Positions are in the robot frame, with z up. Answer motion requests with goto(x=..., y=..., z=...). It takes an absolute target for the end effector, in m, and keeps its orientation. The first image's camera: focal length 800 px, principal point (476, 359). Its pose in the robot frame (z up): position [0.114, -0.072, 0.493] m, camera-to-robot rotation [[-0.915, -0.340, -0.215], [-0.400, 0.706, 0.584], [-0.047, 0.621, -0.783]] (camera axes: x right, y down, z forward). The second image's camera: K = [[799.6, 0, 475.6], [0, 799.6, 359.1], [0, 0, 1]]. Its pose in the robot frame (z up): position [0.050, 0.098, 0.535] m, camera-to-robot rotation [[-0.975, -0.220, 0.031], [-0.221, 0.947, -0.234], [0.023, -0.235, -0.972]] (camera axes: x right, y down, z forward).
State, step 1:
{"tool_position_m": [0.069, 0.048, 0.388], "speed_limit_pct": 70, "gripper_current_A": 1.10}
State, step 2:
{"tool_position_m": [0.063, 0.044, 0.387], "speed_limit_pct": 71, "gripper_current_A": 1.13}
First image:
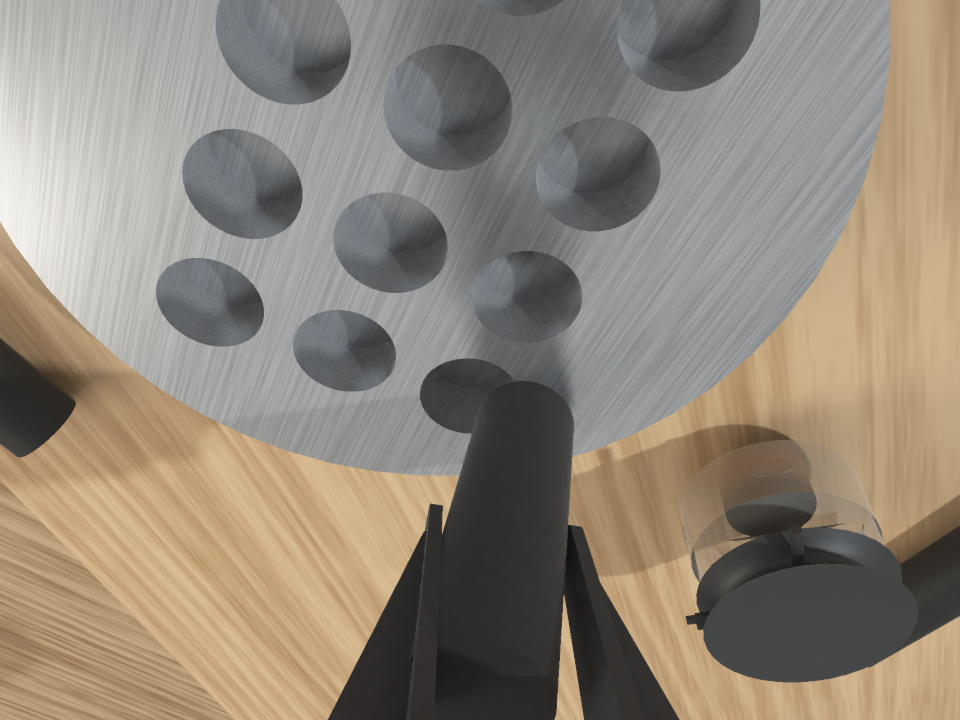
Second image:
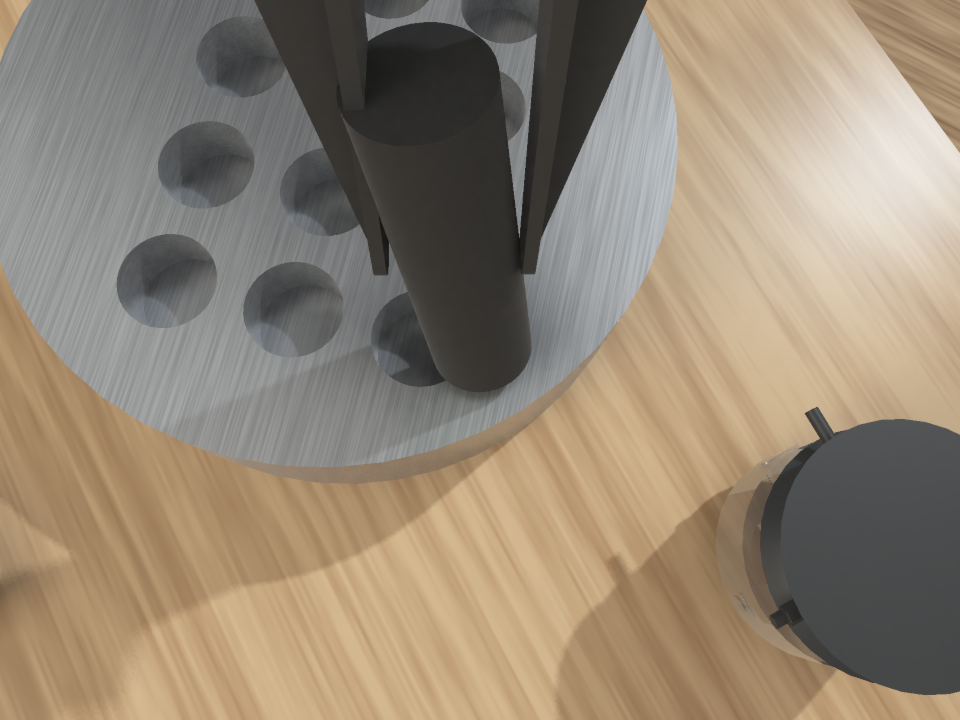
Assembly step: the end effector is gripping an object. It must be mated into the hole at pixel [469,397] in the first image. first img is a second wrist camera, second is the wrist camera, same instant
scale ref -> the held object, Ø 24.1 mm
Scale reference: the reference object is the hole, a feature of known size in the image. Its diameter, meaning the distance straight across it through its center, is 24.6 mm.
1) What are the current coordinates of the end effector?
[0.063, 0.044, 0.387]

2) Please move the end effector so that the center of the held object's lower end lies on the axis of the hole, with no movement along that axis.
goto(x=0.078, y=0.044, z=0.387)
